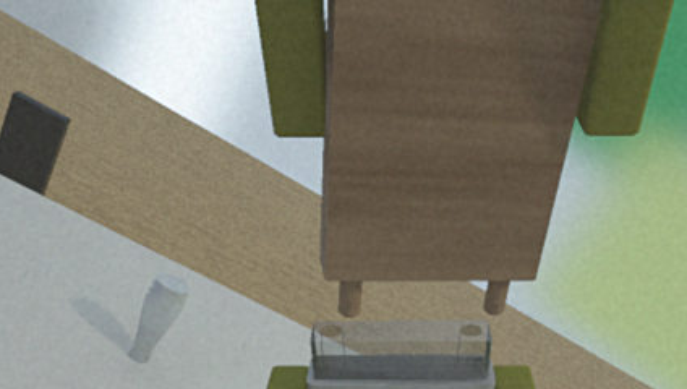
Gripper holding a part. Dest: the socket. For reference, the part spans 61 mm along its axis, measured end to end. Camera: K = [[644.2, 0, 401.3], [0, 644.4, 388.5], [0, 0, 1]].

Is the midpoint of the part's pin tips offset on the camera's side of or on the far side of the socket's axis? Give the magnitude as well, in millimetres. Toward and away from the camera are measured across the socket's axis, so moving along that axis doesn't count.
Camera's side, 5.4 mm
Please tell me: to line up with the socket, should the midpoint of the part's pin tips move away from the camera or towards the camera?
Away
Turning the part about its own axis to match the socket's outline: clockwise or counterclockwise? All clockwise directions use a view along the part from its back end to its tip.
Clockwise
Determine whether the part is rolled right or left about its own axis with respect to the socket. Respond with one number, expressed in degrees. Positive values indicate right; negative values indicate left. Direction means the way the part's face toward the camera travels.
12
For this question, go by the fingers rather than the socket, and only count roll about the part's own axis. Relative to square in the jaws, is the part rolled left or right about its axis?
Right
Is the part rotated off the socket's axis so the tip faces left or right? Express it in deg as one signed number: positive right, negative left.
-6
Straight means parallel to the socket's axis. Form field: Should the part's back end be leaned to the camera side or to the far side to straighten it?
The back end should be leaned 2° to the camera side.
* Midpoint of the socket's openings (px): (401, 330)
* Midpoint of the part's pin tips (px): (422, 312)
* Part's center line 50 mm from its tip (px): (462, 24)
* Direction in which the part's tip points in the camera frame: [-0.10, 0.81, 0.58]
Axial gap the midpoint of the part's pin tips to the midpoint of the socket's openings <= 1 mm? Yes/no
No
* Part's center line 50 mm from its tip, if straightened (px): (429, 24)
